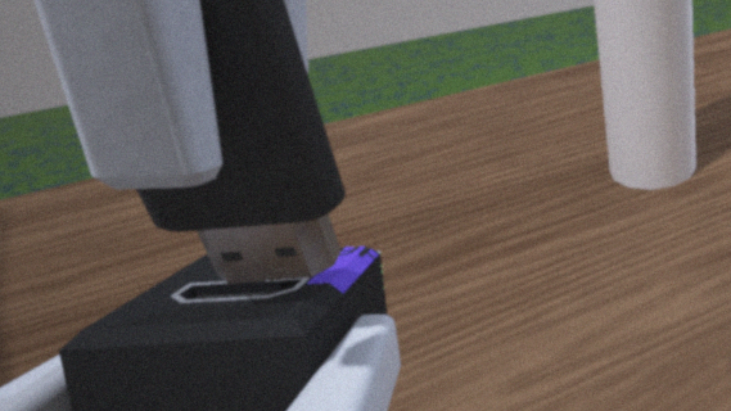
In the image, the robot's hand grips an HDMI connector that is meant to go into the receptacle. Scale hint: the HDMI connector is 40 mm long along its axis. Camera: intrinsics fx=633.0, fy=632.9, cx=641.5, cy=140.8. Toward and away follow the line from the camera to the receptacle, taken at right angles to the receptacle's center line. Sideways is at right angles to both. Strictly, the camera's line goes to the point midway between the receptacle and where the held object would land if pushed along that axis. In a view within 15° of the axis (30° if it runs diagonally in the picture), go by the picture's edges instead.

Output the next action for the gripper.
Swing the HDMI connector's tail end 11 degrees to the right and 15 degrees away from the viewer, pivoting on its tip. Move the HDMI connector 5 mm to the left and 8 mm away from the viewer. Then slide it straight in.
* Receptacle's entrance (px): (238, 290)
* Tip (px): (278, 269)
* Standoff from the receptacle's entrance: 4 mm
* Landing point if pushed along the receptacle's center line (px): (283, 301)
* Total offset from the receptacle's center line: 9 mm
